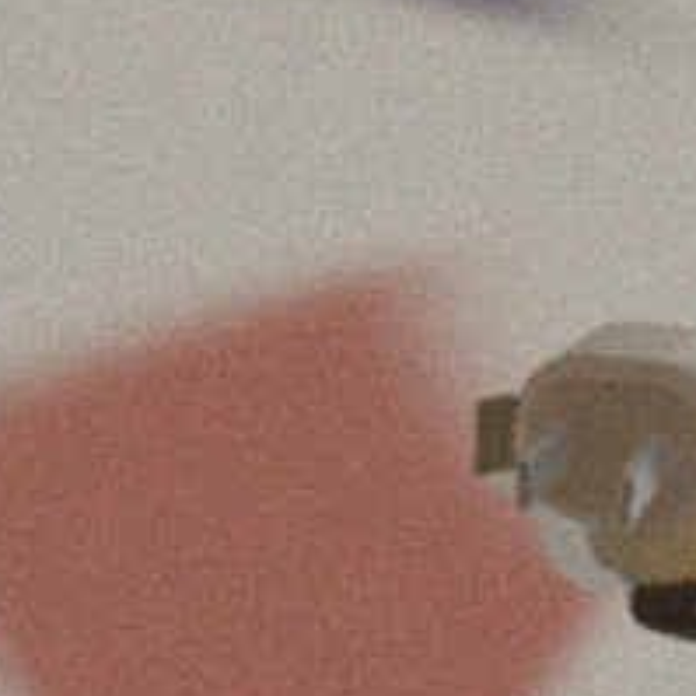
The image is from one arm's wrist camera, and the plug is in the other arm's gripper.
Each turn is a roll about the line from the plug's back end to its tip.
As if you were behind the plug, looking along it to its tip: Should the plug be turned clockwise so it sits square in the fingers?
yes
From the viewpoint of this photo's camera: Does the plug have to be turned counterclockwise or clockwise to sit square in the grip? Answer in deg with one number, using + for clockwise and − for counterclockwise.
-18
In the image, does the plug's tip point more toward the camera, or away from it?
toward
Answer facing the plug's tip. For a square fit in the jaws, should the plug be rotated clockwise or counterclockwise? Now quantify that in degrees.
counterclockwise, 18°
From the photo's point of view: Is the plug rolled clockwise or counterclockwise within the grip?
clockwise
